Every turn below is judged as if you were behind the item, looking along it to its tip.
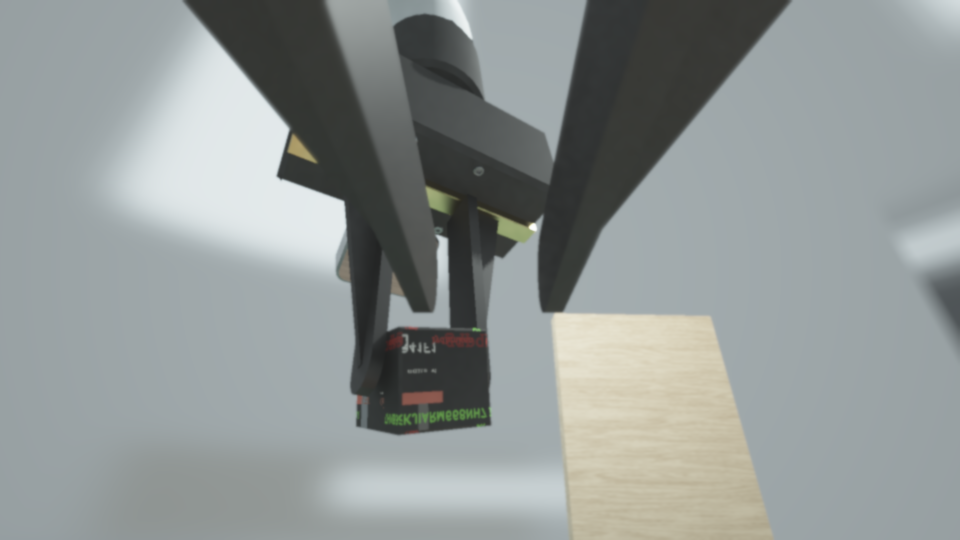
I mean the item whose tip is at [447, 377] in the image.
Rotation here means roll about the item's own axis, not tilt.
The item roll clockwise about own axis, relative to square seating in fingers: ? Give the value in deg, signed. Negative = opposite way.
12
